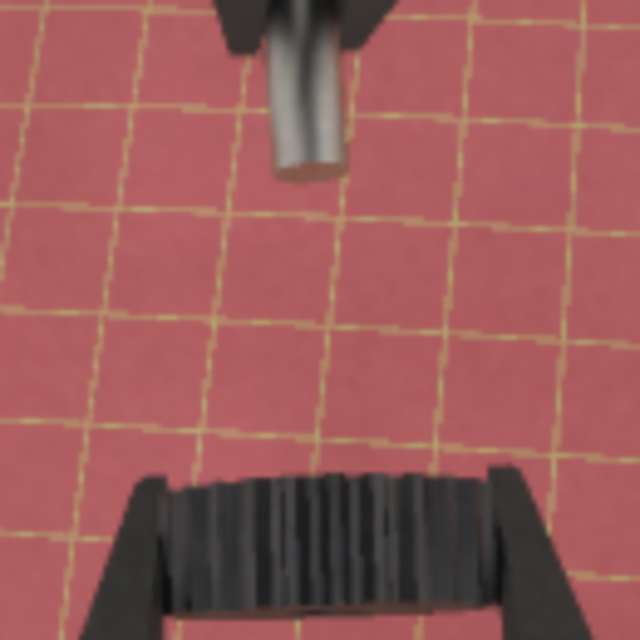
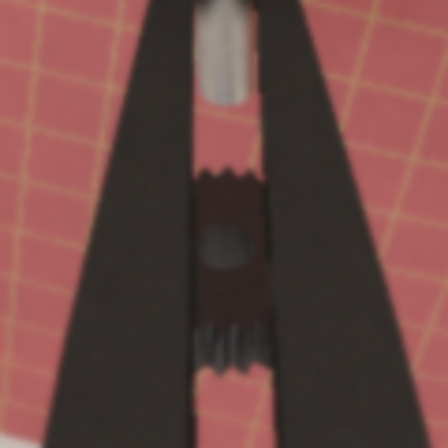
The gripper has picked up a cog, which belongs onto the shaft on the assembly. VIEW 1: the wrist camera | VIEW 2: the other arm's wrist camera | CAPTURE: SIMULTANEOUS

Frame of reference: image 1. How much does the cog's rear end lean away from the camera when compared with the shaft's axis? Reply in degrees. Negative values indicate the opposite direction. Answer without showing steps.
0
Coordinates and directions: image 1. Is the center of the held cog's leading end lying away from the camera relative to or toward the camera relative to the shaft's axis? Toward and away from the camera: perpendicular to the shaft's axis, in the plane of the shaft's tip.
toward
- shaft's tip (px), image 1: [311, 173]
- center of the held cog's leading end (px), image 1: [328, 492]
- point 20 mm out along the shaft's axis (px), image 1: [329, 410]
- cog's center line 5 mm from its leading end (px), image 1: [330, 555]
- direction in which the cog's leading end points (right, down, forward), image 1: [-0.03, -1.00, 0.08]
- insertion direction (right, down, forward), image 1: [-0.08, -0.99, 0.08]
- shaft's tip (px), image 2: [226, 84]
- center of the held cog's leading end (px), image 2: [224, 246]
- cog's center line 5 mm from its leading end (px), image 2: [223, 270]
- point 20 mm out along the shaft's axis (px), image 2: [229, 199]
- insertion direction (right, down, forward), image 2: [-0.02, -0.77, -0.64]
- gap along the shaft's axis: 2.69 cm
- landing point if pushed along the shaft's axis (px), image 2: [219, 96]
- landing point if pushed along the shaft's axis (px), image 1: [303, 167]
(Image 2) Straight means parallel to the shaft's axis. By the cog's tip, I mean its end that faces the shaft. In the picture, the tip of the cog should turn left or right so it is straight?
left
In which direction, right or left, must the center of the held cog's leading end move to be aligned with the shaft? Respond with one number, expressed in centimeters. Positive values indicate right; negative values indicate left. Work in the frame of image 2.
0.08
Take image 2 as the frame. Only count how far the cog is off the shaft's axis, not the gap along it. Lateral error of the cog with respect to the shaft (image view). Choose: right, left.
Left
